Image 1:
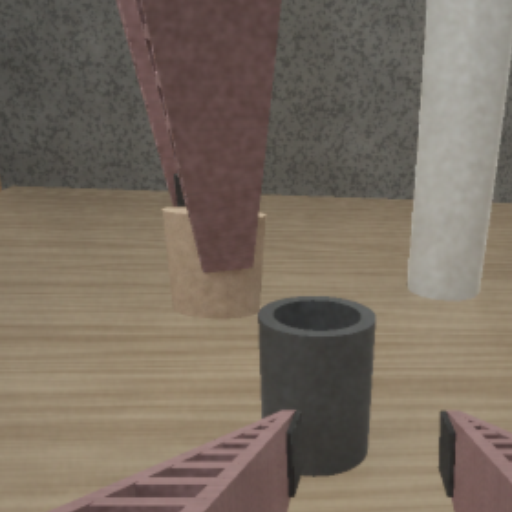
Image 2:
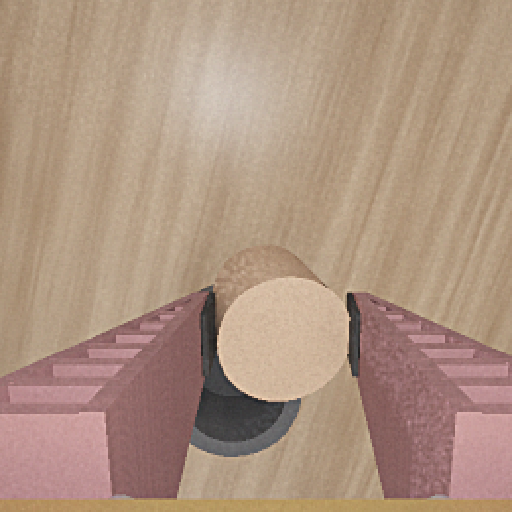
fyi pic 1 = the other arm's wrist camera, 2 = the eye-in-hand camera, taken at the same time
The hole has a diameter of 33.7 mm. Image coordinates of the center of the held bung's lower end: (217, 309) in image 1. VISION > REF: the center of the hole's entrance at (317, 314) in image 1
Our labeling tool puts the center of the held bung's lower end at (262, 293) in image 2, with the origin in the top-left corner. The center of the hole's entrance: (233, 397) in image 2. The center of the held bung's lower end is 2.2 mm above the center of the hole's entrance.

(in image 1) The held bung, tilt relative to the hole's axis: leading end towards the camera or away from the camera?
towards
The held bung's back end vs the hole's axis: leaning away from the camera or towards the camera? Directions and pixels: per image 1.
away
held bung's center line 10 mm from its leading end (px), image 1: (216, 281)
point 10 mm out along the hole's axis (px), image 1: (317, 289)
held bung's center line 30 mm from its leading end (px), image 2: (282, 334)
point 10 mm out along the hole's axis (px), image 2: (234, 411)
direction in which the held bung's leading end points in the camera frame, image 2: [-0.20, -0.38, 0.90]
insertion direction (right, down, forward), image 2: [-0.09, -0.32, 0.94]
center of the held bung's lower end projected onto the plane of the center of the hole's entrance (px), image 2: (262, 291)
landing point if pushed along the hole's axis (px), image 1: (217, 314)
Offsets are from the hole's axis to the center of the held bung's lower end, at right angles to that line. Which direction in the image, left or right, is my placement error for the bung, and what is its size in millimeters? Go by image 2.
Right, 12.2 mm
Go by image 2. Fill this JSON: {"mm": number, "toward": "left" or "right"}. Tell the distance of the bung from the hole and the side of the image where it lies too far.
{"mm": 12.2, "toward": "right"}
